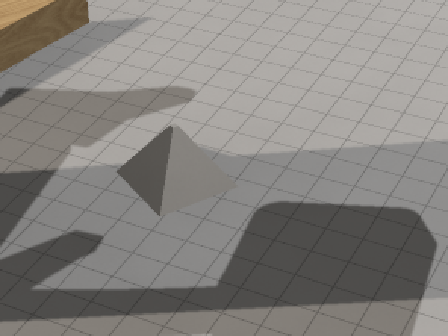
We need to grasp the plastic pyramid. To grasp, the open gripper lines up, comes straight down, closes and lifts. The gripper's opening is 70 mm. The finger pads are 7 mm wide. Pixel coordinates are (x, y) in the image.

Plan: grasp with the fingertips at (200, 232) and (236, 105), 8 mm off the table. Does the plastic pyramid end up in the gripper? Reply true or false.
false
